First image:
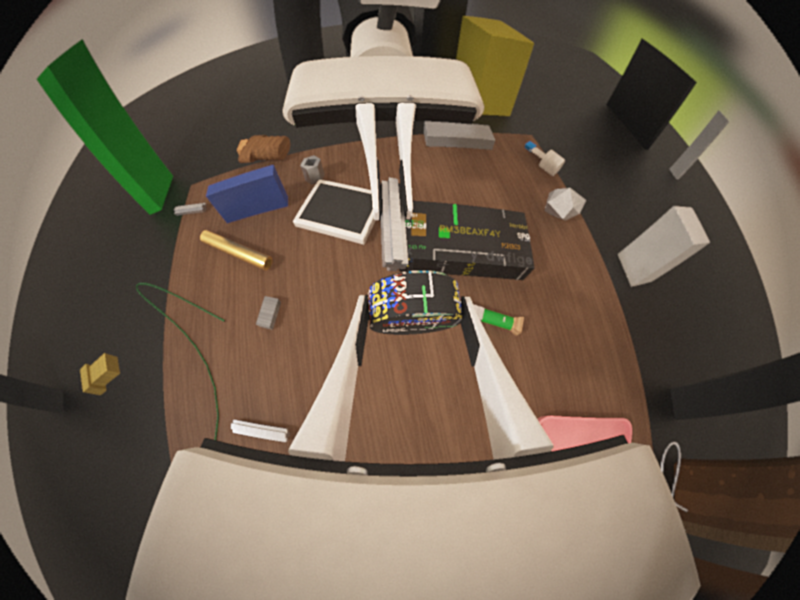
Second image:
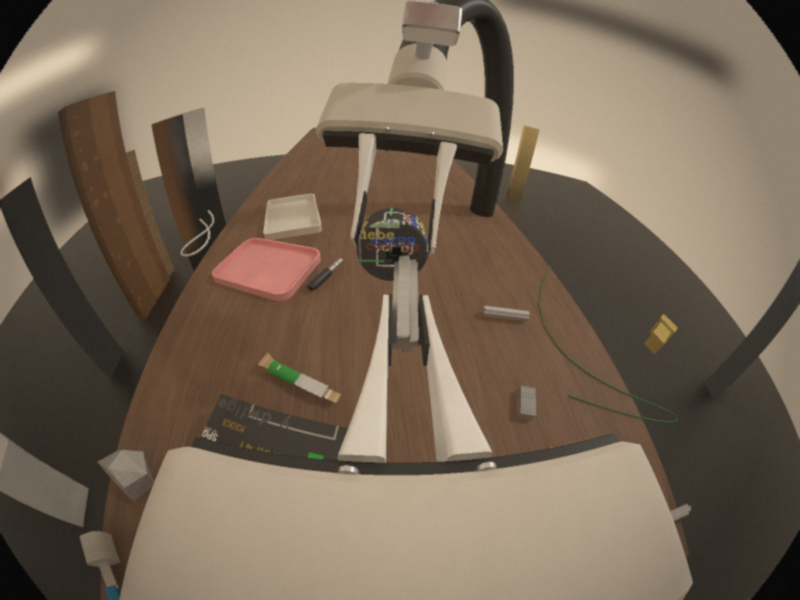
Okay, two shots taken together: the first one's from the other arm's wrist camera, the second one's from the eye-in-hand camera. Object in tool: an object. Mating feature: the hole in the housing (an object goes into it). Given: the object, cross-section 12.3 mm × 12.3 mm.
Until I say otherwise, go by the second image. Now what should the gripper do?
Swing the object's tail end 3.4° nearer to the camera, pivoting on its tip. Turn it 13.1° clockwise, as seen from its tail end. Shift the object 0.6 cm to the left and 0.2 cm further from the camera. Then push it straight in.
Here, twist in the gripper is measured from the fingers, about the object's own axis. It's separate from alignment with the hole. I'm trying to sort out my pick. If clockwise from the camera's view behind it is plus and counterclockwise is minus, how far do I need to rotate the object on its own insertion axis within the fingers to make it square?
13.2°
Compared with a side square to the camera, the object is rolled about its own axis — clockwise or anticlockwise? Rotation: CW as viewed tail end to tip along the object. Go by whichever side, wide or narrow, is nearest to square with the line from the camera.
anticlockwise
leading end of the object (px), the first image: [395, 266]
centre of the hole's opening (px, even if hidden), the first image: [407, 289]
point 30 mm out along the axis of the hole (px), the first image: [403, 238]
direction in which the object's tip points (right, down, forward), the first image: [0.06, 0.93, -0.35]
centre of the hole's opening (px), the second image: [396, 256]
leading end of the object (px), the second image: [405, 263]
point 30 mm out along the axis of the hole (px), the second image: [395, 285]
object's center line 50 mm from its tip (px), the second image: [405, 329]
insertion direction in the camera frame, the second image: [0.01, -0.66, 0.75]
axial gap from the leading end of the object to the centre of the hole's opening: 1.2 cm
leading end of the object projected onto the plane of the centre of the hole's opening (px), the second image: [405, 253]
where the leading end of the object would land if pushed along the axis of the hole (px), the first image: [396, 288]
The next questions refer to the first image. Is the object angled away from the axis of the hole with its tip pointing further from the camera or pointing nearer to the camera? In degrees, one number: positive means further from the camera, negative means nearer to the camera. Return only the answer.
-3.5
